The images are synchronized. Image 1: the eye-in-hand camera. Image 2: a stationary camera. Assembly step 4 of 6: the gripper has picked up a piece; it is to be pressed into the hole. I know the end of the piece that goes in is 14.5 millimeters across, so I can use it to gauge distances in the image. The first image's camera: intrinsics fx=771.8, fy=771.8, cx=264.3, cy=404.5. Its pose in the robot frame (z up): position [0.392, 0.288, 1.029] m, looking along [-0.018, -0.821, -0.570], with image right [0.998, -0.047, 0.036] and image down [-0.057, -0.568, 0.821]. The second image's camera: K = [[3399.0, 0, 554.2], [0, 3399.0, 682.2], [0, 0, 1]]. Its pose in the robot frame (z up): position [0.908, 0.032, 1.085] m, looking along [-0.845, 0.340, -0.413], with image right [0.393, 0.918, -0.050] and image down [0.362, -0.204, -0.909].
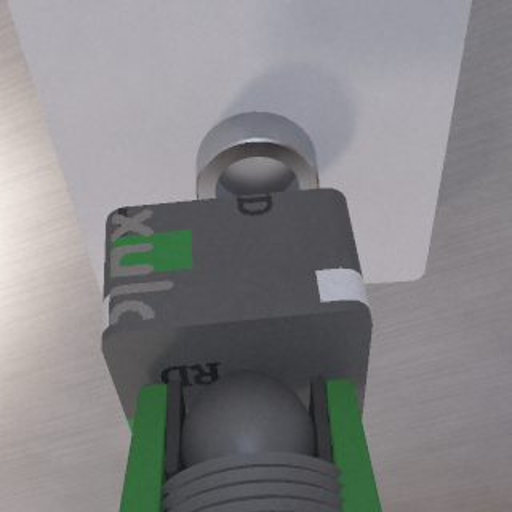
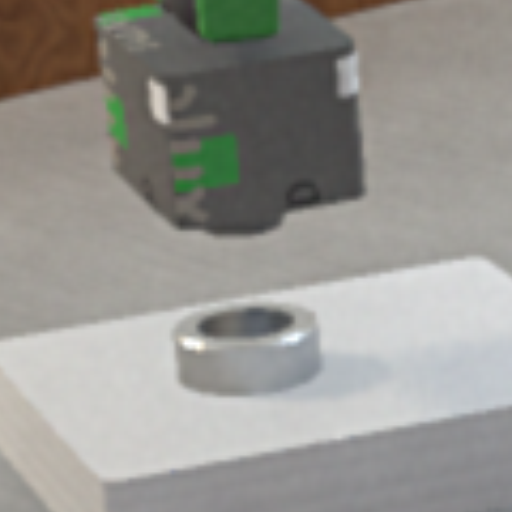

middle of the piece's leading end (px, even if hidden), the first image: [230, 239]
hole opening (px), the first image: [257, 192]
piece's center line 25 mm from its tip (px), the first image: [240, 348]
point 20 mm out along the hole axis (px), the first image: [261, 266]
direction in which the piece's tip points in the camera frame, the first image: [-0.09, -0.83, 0.55]
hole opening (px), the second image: [245, 323]
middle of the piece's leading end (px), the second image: [241, 223]
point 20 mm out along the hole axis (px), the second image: [234, 206]
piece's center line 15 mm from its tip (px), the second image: [233, 136]
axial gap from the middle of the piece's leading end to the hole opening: 15.5 mm
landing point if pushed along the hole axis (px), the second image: [250, 312]
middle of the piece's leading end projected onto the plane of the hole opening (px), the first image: [229, 183]
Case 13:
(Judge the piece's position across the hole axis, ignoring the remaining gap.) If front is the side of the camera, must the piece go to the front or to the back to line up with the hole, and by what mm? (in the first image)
To the back, 2.3 mm.
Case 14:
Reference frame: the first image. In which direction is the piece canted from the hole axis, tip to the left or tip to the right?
left
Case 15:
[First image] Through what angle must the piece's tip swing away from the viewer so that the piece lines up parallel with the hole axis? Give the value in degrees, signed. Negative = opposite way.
1
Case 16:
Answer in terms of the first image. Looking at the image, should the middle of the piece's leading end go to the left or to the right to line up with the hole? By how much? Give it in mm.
5.4 mm right
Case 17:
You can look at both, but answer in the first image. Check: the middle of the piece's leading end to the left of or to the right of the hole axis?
left
